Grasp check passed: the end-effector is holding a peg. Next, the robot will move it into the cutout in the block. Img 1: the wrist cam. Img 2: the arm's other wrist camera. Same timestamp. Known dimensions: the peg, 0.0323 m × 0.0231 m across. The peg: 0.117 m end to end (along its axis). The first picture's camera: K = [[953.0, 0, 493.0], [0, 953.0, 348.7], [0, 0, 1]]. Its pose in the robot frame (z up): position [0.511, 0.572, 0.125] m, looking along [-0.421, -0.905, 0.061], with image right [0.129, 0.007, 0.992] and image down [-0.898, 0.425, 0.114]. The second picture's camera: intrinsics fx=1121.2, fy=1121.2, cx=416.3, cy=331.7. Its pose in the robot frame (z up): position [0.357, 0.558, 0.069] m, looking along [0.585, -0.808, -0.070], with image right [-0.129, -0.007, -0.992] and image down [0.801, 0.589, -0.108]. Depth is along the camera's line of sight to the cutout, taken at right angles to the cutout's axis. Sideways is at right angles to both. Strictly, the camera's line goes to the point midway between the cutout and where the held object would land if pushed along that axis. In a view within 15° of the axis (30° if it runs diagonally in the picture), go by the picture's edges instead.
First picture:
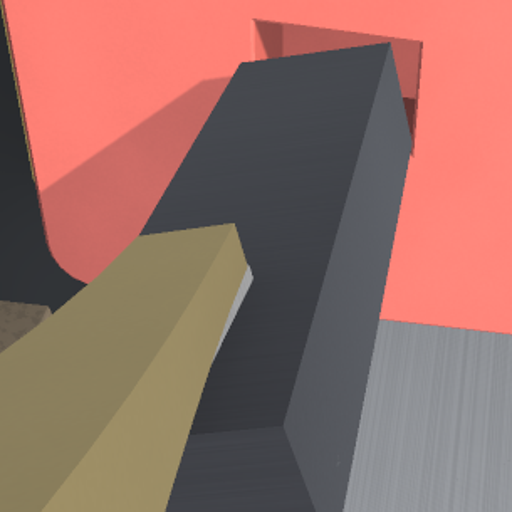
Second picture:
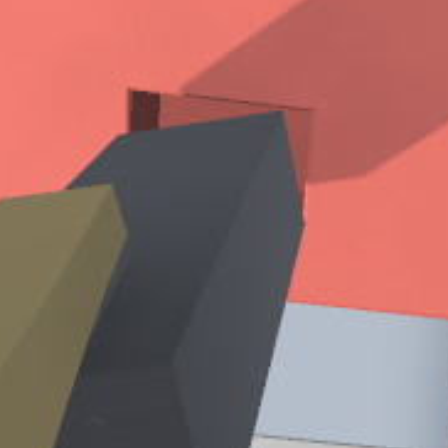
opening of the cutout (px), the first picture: (335, 91)
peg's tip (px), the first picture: (328, 104)
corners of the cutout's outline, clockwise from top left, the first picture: (253, 21), (419, 43), (410, 155), (256, 135)
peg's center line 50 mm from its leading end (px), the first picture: (284, 223)
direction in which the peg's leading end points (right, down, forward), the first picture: [0.02, -0.62, 0.78]
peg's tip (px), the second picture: (213, 180)
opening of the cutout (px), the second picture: (218, 166)
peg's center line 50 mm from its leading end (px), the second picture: (164, 265)
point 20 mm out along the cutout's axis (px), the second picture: (203, 194)
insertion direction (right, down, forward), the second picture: [-0.02, -0.40, 0.92]
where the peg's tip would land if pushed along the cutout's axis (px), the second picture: (219, 169)
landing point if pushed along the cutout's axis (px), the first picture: (334, 89)
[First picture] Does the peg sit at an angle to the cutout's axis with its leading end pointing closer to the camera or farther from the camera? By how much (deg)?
0°
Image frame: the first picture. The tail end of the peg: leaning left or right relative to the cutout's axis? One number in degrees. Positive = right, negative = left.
0
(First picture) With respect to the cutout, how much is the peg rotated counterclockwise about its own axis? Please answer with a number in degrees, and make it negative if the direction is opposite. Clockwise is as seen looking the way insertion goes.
+16
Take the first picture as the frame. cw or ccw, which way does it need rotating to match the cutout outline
cw
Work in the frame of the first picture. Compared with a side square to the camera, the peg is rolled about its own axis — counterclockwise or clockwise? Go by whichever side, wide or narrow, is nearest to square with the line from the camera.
counterclockwise
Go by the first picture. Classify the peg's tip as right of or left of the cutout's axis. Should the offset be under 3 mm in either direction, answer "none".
none
